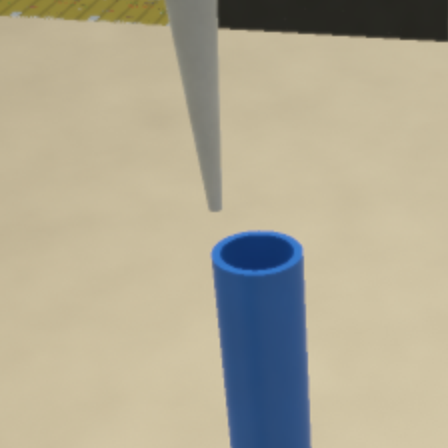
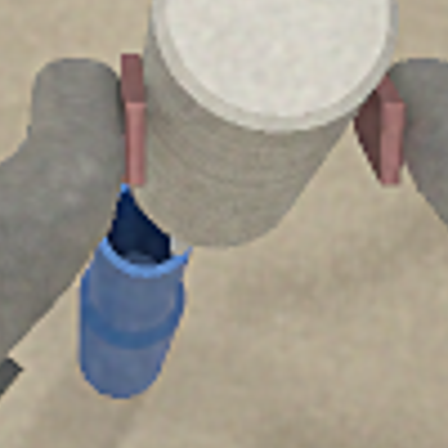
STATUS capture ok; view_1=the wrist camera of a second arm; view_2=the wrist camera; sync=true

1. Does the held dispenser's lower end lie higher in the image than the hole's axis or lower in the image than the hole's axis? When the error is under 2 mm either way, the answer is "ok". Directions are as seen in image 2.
lower

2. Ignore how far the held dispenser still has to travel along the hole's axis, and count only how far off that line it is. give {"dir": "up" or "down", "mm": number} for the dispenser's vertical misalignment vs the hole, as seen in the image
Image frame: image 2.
{"dir": "down", "mm": 5}

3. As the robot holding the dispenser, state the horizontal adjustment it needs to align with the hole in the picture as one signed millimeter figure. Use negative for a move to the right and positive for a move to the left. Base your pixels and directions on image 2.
+4 mm

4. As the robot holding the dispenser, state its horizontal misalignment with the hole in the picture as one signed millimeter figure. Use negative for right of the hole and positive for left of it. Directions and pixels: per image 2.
-4 mm

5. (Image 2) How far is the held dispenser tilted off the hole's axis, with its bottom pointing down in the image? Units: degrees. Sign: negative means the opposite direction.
-1.0
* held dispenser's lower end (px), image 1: [215, 208]
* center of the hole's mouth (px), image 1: [257, 252]
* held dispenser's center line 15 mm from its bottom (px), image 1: [204, 112]
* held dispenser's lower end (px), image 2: [178, 248]
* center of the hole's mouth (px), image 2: [145, 225]
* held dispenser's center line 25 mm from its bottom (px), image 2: [192, 213]
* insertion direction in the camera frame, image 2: [-0.01, 0.30, 0.95]
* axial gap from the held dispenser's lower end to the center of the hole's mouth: 9 mm
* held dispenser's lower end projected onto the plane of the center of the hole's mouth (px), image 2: [174, 260]
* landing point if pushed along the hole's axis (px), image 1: [220, 261]
